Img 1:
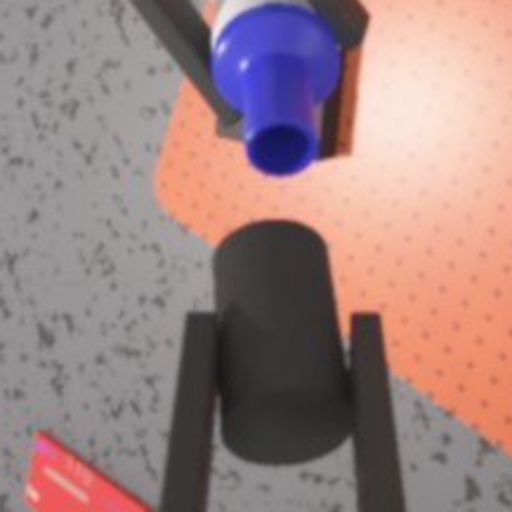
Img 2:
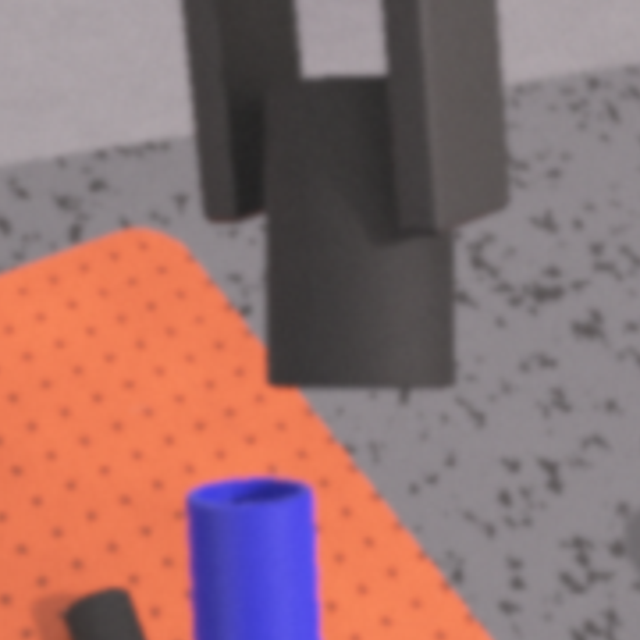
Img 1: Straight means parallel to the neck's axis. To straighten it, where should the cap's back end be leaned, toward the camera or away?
It should be leaned toward the camera.
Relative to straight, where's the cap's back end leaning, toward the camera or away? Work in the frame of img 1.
It's leaning away from the camera.
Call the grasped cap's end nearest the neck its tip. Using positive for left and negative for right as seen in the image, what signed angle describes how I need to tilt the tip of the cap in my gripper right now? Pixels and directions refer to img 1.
-3°
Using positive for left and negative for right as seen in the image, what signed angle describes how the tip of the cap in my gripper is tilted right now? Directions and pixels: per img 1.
3°
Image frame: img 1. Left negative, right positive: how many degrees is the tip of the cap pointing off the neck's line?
-3°
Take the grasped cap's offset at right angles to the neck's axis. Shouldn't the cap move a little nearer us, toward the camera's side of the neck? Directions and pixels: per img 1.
Yes
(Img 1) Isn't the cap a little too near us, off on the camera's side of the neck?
No
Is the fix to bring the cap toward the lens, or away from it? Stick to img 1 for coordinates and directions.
Toward the lens, 14.6 mm.
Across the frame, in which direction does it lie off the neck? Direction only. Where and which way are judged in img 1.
left
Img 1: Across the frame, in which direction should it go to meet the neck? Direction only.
right
